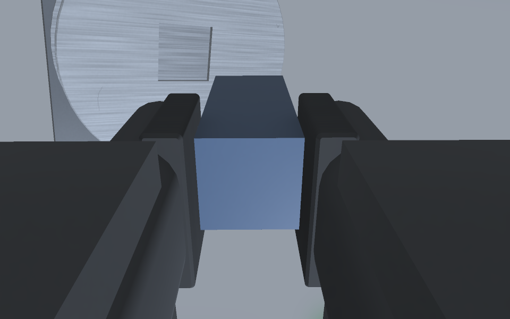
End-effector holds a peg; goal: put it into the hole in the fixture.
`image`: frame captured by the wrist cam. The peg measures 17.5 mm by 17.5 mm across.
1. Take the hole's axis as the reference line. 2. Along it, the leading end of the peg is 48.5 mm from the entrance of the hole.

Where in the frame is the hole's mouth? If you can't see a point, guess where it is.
(185, 53)
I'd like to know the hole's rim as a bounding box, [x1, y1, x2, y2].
[157, 22, 212, 81]
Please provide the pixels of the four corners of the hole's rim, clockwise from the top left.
(159, 22), (212, 26), (208, 81), (157, 81)
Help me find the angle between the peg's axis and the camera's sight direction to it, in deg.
17.7
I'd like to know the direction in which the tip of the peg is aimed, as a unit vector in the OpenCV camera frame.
[-0.01, -0.43, 0.90]
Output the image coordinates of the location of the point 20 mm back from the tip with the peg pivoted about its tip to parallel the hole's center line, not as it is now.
(292, 133)
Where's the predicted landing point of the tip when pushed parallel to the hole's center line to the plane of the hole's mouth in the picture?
(184, 69)
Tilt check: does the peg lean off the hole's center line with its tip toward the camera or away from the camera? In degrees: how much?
26.0° away
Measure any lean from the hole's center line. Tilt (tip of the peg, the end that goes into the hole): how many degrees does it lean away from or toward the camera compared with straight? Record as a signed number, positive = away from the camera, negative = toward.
26.0°
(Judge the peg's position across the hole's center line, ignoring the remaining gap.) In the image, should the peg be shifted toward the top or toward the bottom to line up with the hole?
Toward the top
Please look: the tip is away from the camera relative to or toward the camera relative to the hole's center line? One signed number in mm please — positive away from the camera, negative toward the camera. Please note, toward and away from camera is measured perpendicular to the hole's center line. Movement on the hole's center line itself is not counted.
+2.5
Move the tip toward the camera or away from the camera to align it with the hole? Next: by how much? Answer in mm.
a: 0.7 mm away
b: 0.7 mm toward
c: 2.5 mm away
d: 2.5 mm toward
d
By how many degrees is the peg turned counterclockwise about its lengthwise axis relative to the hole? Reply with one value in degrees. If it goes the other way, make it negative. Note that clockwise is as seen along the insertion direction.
+7.2
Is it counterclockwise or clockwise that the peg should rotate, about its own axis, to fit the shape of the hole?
clockwise
